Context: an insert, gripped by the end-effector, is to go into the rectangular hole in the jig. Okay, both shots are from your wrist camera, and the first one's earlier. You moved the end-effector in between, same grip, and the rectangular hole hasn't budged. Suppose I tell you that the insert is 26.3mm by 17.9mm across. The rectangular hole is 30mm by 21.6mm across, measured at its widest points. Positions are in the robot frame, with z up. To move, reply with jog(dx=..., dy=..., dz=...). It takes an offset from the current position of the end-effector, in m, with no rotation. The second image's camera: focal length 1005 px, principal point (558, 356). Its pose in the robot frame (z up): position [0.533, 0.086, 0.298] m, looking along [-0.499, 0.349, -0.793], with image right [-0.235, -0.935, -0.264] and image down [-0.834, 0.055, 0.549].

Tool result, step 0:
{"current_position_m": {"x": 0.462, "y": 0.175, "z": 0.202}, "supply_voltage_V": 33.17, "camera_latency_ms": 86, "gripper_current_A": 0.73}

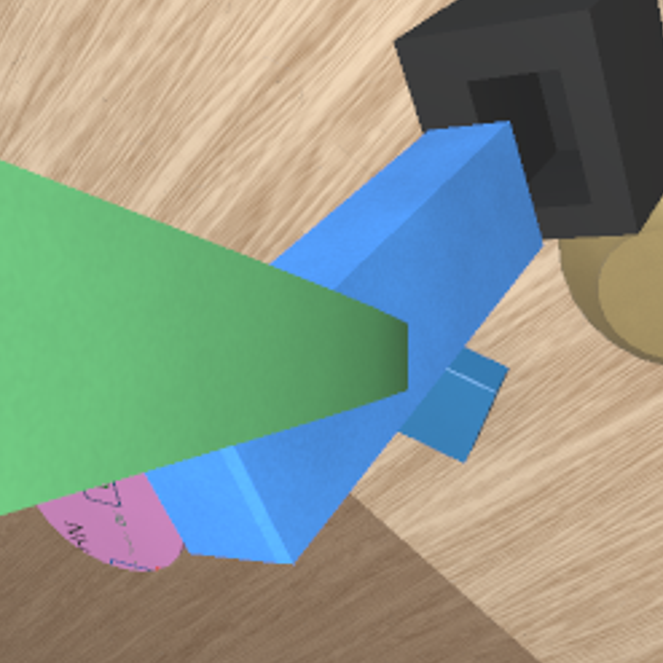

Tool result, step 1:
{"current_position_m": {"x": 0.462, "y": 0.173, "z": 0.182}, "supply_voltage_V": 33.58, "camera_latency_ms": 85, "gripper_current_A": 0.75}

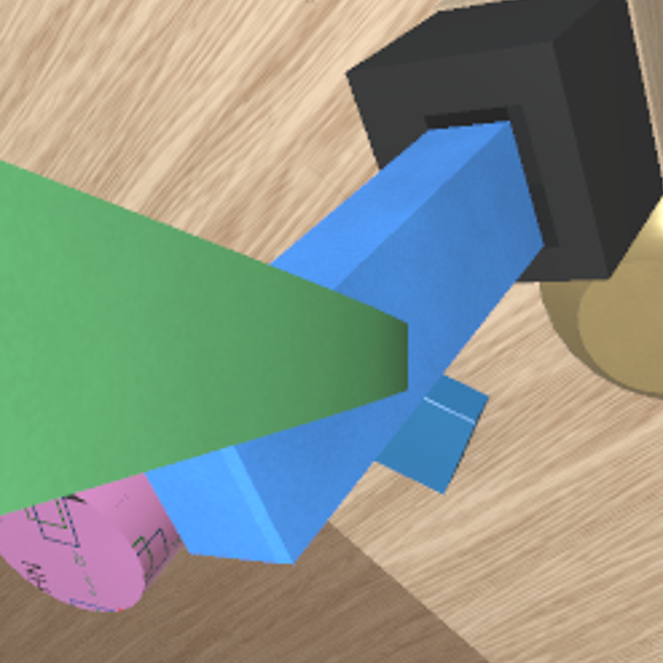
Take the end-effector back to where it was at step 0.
jog(dx=0.000, dy=0.002, dz=0.020)
